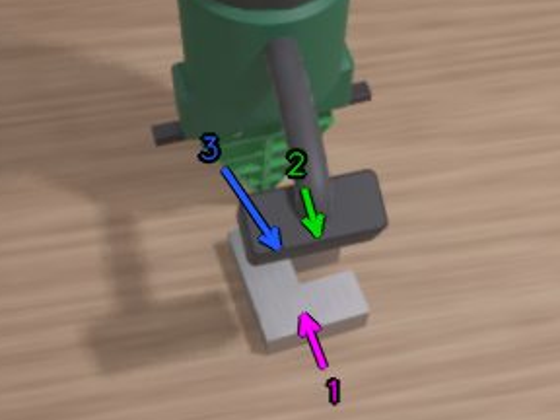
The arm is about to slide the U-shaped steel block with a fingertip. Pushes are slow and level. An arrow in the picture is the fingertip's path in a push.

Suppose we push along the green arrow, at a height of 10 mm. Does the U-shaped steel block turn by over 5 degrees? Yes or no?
Yes
